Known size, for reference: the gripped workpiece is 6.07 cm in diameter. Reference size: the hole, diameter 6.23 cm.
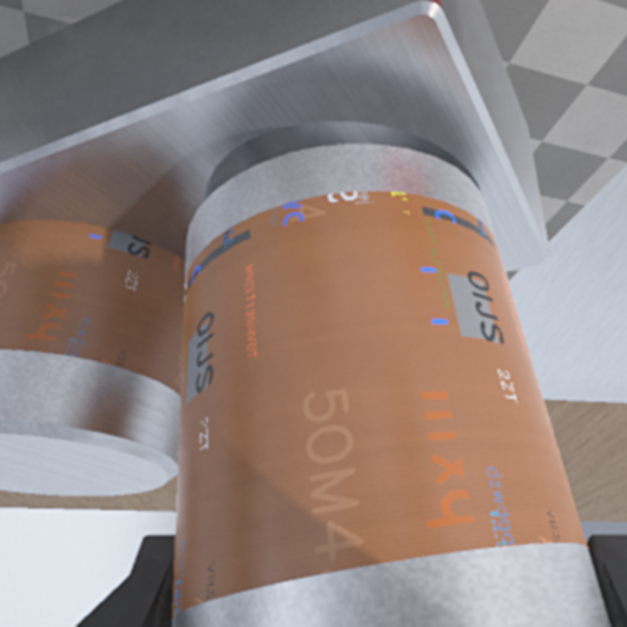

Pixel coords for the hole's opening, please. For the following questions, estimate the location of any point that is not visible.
(345, 218)

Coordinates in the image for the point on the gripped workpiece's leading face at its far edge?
(338, 302)

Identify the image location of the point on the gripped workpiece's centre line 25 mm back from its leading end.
(355, 349)

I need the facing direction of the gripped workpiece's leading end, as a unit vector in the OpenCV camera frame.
[-0.15, -0.82, 0.55]

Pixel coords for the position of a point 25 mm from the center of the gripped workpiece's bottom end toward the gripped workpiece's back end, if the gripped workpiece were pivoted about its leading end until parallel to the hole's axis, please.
(335, 350)

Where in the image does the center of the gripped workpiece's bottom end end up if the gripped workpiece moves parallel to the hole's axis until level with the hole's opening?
(342, 197)

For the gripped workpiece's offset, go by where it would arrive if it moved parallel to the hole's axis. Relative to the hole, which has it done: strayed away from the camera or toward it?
toward

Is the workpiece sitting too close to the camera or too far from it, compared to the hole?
Too close

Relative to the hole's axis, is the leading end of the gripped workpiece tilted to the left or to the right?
Left

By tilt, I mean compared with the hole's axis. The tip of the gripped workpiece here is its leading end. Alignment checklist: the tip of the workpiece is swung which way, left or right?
left
